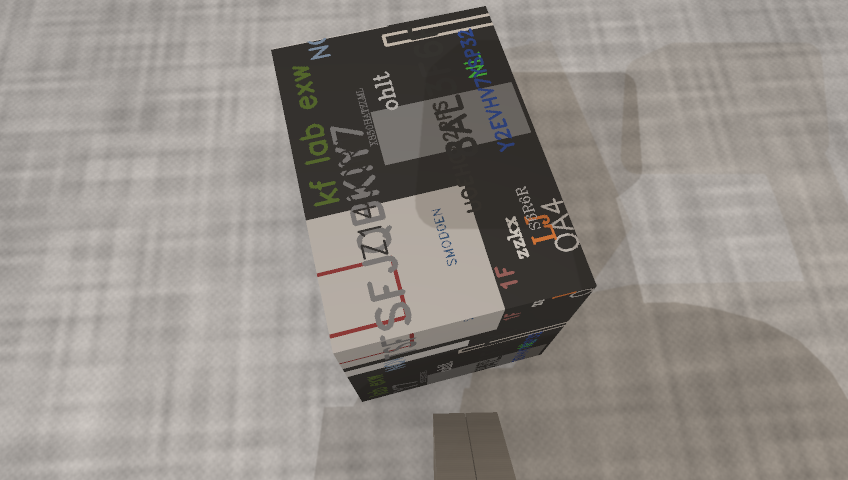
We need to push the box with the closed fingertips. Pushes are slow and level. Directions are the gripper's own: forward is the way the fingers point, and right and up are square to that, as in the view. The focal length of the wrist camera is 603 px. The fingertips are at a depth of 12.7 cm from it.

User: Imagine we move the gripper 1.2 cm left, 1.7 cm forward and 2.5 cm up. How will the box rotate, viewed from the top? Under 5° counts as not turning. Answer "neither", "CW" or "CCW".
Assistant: CW

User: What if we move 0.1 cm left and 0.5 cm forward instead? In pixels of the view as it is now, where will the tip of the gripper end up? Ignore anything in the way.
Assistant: (460, 434)
